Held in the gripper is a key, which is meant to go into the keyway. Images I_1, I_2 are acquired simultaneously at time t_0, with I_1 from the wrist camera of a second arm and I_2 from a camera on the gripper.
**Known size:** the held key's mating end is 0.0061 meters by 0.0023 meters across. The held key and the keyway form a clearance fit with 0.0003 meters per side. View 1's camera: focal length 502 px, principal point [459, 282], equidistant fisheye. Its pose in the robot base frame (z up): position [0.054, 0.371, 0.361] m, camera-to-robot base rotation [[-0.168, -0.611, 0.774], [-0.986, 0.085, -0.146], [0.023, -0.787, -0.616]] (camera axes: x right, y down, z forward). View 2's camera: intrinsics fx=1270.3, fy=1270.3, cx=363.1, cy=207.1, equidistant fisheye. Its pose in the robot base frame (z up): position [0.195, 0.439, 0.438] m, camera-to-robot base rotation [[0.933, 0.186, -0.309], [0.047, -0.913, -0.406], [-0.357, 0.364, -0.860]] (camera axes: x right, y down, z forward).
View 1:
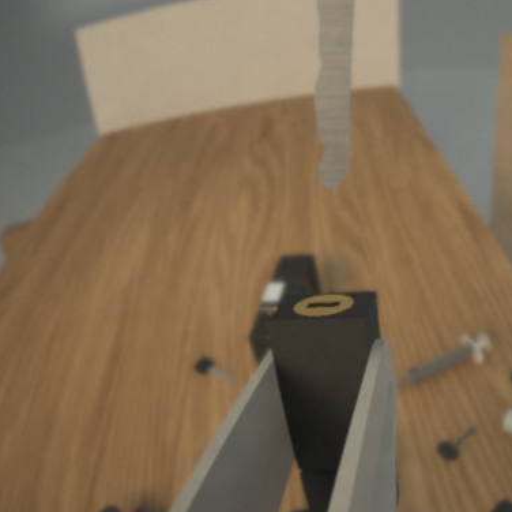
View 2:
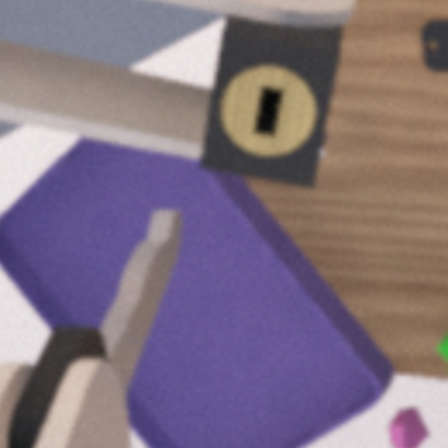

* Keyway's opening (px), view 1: [323, 304]
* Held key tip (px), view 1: [331, 187]
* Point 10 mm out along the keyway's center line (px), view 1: [317, 255]
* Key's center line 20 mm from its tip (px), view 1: [332, 68]
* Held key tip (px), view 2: [171, 217]
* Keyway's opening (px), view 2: [268, 111]
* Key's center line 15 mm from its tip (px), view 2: [142, 286]
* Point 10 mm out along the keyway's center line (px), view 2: [262, 139]
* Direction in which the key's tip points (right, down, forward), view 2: [0.07, -0.47, 0.88]
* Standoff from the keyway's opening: 2.4 cm
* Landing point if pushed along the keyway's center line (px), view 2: [197, 142]
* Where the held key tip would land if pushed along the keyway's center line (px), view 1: [344, 319]

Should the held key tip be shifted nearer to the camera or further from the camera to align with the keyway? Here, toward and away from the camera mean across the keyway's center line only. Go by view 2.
Nearer

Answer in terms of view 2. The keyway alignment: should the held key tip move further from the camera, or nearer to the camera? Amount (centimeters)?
0.7 cm nearer

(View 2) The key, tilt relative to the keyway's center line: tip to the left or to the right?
Right

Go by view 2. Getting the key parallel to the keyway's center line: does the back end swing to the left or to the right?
Right

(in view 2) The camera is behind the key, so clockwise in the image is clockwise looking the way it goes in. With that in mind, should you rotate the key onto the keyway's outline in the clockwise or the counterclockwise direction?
Rotate it in the clockwise direction.

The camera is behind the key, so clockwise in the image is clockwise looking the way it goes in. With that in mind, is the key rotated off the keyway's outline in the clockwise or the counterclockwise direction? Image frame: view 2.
It's rotated off in the counterclockwise direction.

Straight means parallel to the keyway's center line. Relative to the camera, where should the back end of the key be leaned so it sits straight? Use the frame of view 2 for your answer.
Toward the camera

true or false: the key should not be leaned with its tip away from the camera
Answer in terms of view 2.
false

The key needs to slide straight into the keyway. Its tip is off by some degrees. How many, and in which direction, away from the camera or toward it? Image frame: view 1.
4.1 degrees, away from the camera.

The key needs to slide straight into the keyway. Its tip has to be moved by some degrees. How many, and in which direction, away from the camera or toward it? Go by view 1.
4.1 degrees, toward the camera.
